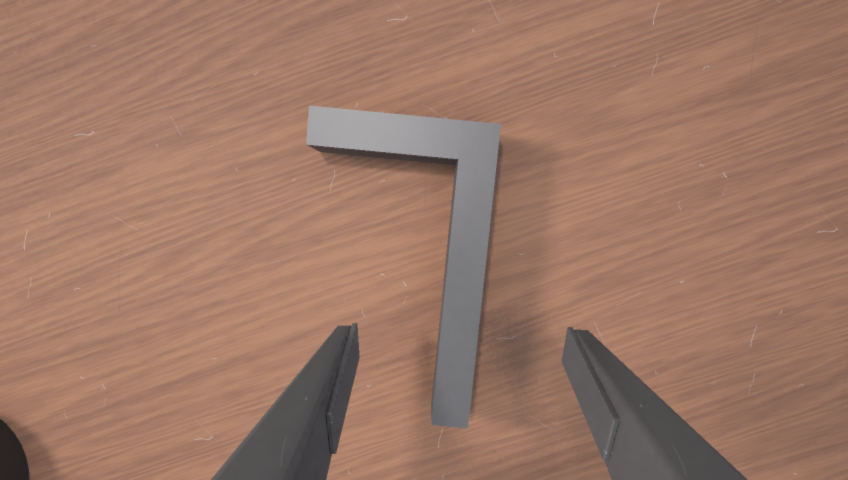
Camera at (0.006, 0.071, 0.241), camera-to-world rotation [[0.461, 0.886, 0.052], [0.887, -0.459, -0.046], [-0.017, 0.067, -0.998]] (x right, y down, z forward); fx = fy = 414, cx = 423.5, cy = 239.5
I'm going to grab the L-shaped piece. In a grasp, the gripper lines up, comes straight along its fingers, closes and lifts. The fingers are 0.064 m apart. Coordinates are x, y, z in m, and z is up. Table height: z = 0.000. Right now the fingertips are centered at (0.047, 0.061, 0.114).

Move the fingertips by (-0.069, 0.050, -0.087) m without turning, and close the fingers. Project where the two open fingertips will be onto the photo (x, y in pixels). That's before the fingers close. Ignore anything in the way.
(411, 124) and (537, 125)

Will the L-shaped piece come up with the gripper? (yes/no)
no
